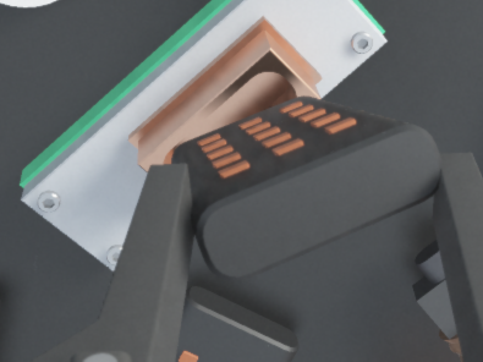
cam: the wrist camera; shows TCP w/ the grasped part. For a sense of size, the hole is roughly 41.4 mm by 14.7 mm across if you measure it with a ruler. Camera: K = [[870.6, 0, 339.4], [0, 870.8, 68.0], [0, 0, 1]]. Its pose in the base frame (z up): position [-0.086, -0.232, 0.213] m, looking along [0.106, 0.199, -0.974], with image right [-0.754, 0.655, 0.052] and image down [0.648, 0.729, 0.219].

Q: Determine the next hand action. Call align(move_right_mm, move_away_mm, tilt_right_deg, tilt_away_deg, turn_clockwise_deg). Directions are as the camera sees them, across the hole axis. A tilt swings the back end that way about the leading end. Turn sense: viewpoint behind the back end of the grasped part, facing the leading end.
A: align(-4.5, 5.3, -6, 20, -24)
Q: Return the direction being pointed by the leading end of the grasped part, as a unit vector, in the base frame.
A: [0.26, 0.02, -0.96]
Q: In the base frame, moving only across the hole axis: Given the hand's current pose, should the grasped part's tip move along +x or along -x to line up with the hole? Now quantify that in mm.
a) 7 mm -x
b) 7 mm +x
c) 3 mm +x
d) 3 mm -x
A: b
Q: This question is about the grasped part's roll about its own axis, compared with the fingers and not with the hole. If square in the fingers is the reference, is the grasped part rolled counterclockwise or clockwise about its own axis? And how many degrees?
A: counterclockwise, 19 degrees
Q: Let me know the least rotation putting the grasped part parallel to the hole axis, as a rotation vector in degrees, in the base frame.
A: [-13, 15, -3]
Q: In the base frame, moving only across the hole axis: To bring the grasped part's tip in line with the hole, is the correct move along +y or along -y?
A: +y
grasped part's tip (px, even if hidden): (250, 142)
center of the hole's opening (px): (230, 132)
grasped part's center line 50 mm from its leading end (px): (286, 171)
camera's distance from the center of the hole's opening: 23.4 cm
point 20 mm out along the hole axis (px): (236, 167)
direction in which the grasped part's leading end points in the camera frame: [-0.23, -0.02, 0.97]
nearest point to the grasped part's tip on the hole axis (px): (235, 165)
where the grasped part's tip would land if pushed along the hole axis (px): (243, 111)
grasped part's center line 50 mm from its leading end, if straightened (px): (275, 259)
